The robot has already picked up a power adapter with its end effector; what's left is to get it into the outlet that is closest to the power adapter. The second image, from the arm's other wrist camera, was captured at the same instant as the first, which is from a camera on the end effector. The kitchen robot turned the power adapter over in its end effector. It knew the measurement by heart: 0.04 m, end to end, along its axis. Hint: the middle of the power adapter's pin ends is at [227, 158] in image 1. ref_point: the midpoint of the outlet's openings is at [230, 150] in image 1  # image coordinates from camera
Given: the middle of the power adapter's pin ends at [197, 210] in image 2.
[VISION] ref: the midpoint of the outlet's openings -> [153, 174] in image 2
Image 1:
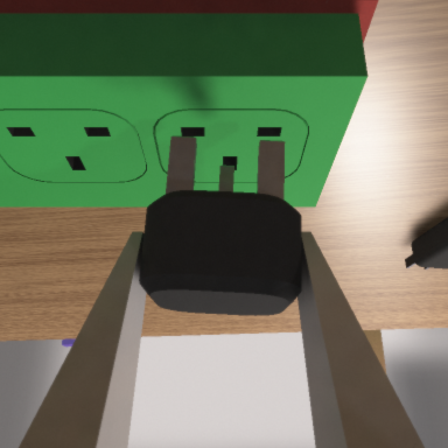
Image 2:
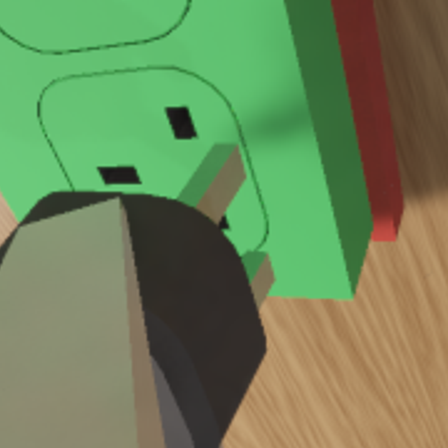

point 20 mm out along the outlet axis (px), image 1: [231, 208]
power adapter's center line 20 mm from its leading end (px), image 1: [223, 228]
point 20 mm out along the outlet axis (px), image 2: [113, 248]
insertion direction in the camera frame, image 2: [0.37, -0.74, 0.57]
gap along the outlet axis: 11.6 mm
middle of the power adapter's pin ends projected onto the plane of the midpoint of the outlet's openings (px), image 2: [217, 166]
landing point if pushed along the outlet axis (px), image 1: [227, 123]
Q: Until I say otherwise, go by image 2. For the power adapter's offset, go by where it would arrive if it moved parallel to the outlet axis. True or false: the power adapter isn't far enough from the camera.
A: True
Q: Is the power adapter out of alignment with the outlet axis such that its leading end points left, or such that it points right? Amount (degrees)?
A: 6.1° right
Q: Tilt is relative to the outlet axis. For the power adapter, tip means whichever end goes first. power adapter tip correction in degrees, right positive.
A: -6.1
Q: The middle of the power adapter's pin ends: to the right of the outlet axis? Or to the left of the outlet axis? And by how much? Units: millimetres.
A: 10.0 mm right
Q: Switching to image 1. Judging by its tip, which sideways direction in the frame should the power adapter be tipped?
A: Left
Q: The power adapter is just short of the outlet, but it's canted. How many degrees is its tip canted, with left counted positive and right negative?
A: -3.1°
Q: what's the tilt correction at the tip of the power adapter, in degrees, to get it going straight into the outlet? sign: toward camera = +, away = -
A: -5.3°
